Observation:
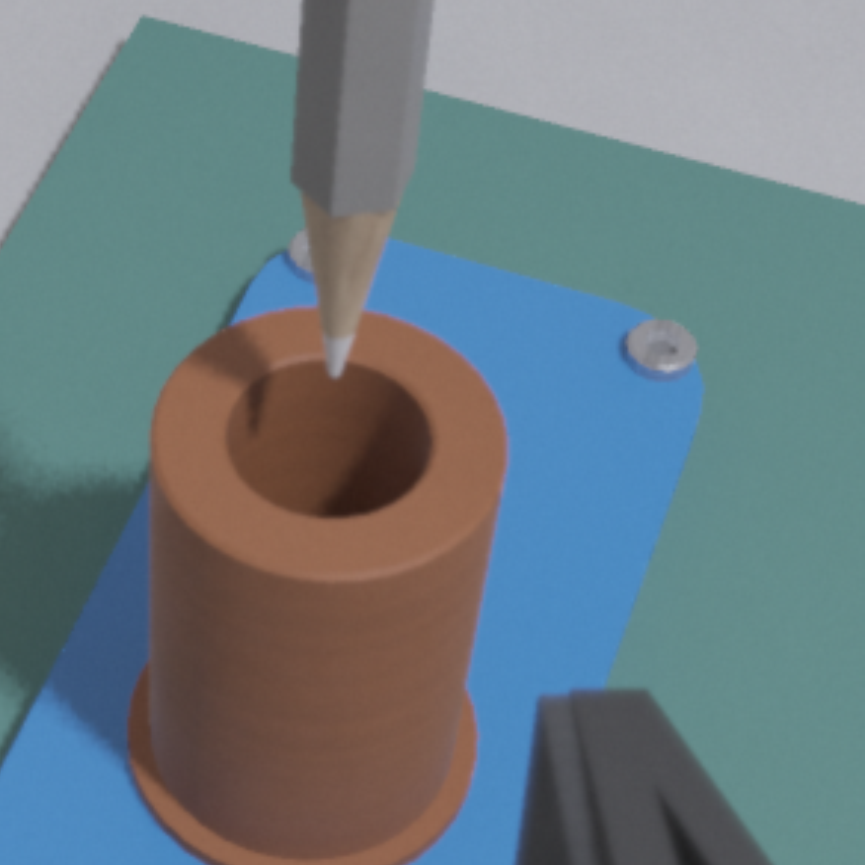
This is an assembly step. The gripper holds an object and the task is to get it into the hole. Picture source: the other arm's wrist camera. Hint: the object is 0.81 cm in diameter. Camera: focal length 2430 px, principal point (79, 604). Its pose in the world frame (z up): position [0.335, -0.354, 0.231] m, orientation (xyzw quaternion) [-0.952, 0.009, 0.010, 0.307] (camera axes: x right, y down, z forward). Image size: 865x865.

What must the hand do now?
It's lined up and straight, so guide it straight in.
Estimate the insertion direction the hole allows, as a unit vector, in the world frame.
[0.00, 0.00, -1.00]
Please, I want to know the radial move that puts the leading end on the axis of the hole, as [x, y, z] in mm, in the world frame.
[0.0, 0.0, 0.0]
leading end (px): (334, 372)
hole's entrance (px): (328, 434)
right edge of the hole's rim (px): (432, 442)
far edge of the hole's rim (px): (335, 356)
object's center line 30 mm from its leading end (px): (364, 46)
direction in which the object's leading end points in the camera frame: [0.02, 0.58, 0.81]
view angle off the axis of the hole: 40°
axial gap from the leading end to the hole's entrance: 6.8 mm
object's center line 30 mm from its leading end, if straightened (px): (364, 46)
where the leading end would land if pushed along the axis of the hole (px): (328, 434)
